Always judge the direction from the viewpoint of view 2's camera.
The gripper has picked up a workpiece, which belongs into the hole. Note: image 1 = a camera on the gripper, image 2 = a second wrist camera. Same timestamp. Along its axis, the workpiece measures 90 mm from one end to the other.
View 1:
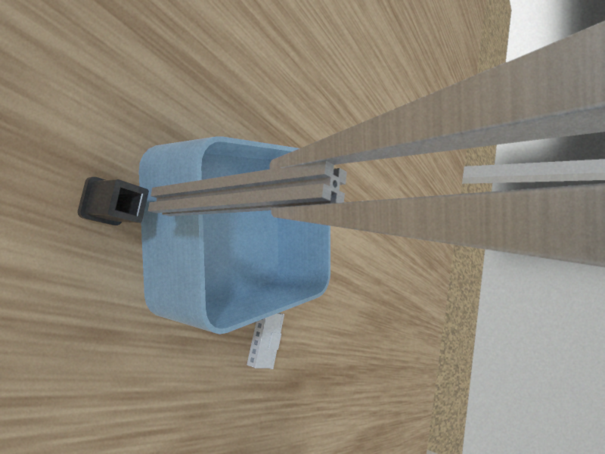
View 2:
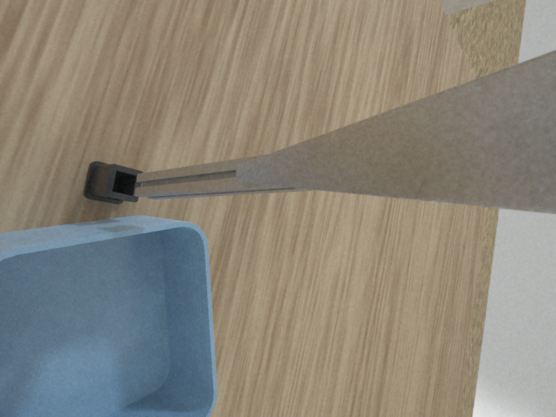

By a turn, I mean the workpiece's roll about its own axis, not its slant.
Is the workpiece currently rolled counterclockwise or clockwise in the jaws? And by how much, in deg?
13 deg clockwise
